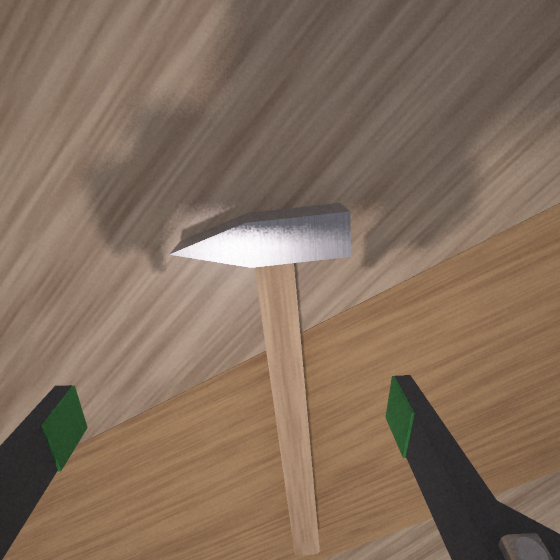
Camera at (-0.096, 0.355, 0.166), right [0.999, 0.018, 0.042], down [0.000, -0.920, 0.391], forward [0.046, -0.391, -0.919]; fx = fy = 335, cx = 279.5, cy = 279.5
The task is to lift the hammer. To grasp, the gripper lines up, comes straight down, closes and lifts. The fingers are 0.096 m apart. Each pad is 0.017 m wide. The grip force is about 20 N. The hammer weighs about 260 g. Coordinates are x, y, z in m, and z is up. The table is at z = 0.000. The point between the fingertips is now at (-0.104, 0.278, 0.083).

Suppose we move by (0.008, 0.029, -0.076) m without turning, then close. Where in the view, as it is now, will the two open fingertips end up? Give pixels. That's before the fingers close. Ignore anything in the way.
(163, 244) and (359, 241)

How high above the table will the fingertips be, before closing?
0.007 m

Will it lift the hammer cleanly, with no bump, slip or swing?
Yes.

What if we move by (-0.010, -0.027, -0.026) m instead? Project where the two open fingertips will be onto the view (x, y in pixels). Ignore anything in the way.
(101, 412) and (333, 404)

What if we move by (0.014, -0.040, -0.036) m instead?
(171, 416) and (378, 409)

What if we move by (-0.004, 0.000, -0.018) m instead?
(96, 369) and (360, 362)

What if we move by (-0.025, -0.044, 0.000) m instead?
(36, 502) and (304, 491)

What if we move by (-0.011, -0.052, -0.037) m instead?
(120, 434) and (324, 427)

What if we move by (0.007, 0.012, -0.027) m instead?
(131, 328) and (387, 322)

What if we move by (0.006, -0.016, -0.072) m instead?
(168, 329) and (349, 324)

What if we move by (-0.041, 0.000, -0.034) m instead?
(20, 344) and (261, 338)
